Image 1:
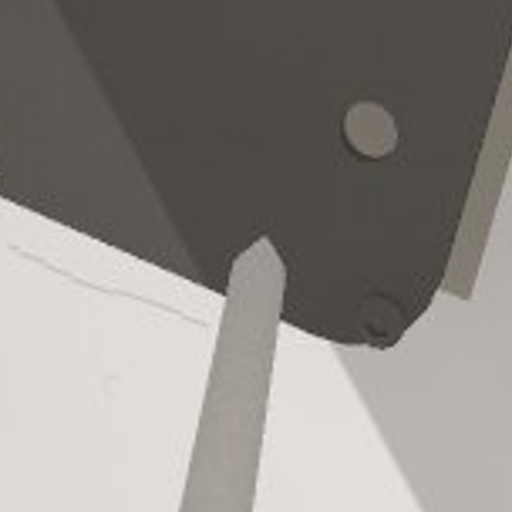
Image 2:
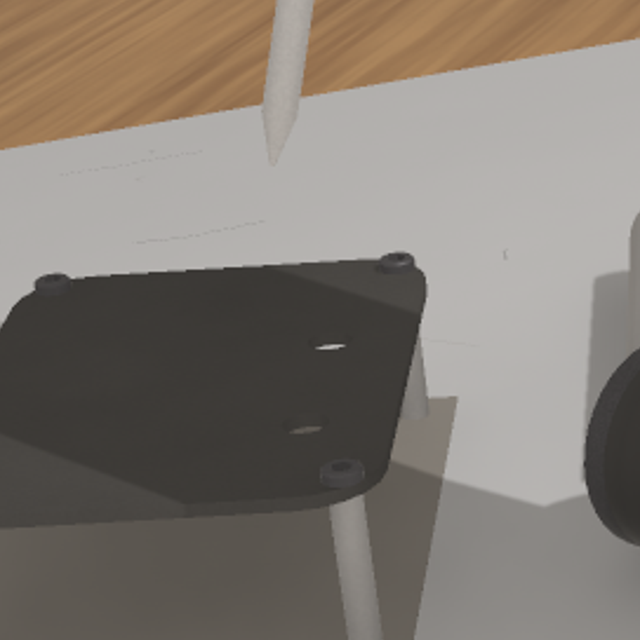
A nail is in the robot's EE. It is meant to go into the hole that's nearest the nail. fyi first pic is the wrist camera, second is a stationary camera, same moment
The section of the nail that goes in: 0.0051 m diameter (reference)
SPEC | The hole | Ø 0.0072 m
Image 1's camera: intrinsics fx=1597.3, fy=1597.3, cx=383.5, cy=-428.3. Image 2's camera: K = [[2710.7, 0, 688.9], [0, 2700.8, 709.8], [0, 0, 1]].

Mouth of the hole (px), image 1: (368, 132)
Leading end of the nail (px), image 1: (264, 240)
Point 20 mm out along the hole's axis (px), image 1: (317, 189)
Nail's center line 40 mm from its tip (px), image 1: (223, 470)
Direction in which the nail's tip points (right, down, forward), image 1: [0.00, 0.00, 1.00]
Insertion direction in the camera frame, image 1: [0.27, 0.02, 0.96]
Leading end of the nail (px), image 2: (272, 165)
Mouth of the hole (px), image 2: (305, 423)
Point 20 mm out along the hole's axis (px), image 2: (286, 297)
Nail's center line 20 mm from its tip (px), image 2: (291, 28)
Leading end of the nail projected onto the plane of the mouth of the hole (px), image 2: (309, 417)
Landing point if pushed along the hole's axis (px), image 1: (375, 118)
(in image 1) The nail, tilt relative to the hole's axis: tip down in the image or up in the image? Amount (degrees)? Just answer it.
Up, 1 degree
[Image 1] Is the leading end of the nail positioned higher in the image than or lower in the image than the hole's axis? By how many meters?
Higher, 0.0018 m
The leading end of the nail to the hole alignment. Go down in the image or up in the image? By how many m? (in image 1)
Down, 0.0018 m
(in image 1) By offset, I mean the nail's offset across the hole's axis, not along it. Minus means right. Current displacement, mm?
-0.9 mm
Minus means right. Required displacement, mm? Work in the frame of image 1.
0.9 mm
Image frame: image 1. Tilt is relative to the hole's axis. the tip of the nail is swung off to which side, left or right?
left
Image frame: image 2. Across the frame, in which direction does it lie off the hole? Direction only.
right
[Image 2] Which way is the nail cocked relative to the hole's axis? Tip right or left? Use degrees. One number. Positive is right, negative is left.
-16
